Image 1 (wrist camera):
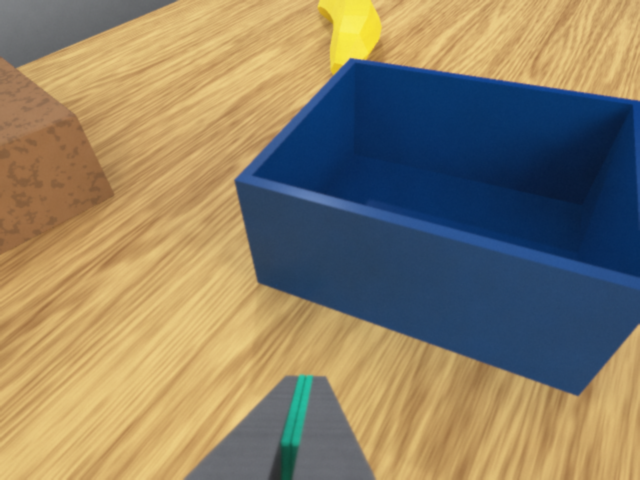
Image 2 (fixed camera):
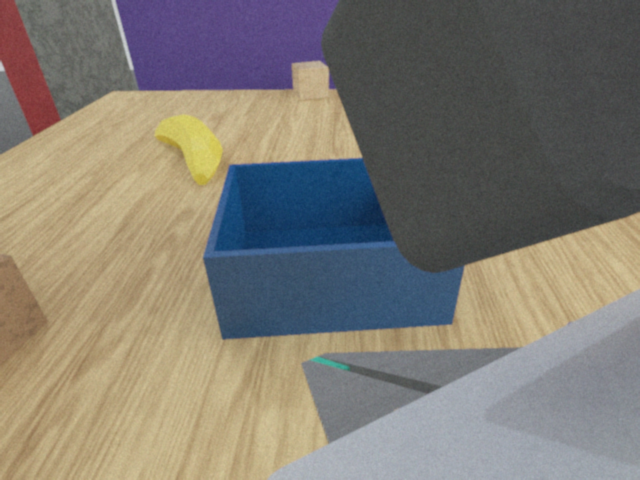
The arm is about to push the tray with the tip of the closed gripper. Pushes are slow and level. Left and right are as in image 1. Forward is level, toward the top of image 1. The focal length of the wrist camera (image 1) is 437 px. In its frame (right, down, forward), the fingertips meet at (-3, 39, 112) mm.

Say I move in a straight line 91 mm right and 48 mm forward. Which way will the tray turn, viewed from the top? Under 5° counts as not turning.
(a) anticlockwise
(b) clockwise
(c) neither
a
